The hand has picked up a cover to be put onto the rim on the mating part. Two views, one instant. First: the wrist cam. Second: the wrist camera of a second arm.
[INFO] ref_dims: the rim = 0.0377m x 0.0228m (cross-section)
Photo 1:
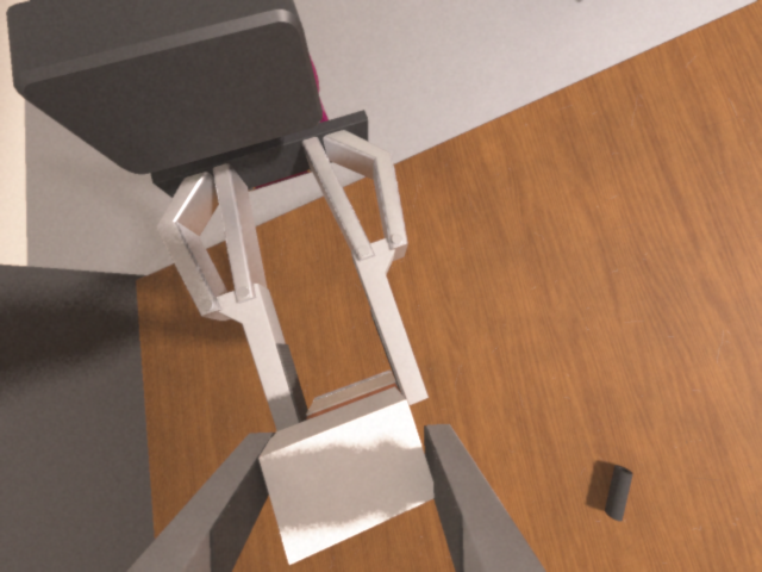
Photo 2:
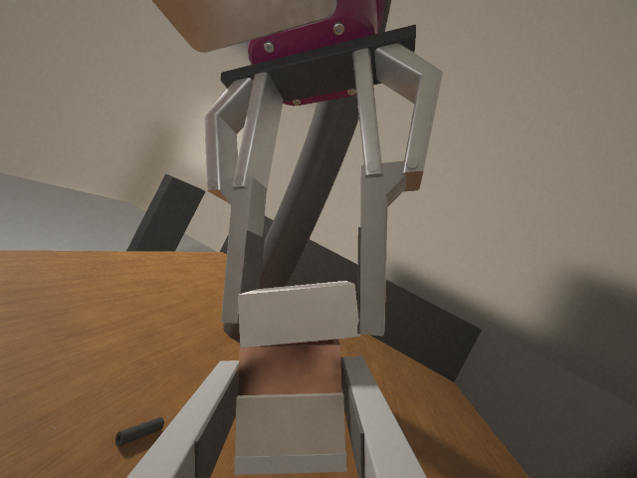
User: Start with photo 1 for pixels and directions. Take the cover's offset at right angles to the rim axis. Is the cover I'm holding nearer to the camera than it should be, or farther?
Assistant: It's farther than it should be.

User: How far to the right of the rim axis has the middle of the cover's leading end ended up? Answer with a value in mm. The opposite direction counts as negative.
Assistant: -4.1

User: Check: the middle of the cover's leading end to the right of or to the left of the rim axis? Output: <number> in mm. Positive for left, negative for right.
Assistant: 4.1

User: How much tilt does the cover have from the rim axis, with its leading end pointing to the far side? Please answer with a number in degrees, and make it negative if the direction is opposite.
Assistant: 0.9

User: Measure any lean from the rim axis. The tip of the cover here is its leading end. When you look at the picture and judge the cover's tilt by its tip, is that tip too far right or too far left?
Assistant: The tip is too far left.

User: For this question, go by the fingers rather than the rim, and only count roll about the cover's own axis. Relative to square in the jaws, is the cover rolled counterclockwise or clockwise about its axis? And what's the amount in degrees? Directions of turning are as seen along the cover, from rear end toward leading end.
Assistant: counterclockwise, 16.5°

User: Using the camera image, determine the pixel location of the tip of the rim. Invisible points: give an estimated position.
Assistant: x=361, y=442

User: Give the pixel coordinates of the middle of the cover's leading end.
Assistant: x=349, y=449

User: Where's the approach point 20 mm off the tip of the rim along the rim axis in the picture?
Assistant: x=360, y=471

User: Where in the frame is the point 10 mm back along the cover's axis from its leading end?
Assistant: x=350, y=462

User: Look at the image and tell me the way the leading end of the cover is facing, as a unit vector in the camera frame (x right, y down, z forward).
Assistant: [-0.14, 0.12, 0.98]

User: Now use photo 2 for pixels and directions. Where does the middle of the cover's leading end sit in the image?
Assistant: x=303, y=332

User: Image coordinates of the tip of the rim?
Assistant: x=292, y=337

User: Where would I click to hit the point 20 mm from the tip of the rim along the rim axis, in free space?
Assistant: x=292, y=289

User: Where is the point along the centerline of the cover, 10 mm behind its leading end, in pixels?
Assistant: x=301, y=308

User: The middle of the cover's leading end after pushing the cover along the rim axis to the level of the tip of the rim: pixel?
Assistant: x=303, y=337

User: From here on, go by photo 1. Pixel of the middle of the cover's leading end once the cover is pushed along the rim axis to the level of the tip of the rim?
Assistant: x=349, y=447
